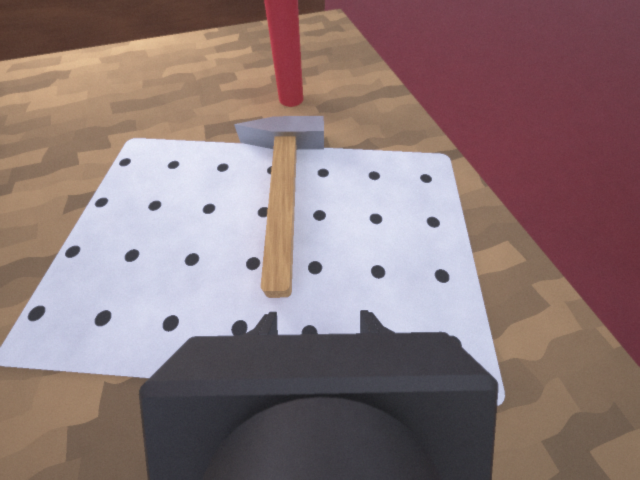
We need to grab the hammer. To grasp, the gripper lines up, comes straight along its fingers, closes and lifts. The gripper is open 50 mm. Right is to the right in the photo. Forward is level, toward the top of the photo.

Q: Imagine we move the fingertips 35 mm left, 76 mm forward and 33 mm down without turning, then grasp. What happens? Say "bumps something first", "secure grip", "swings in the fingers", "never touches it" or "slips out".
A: swings in the fingers
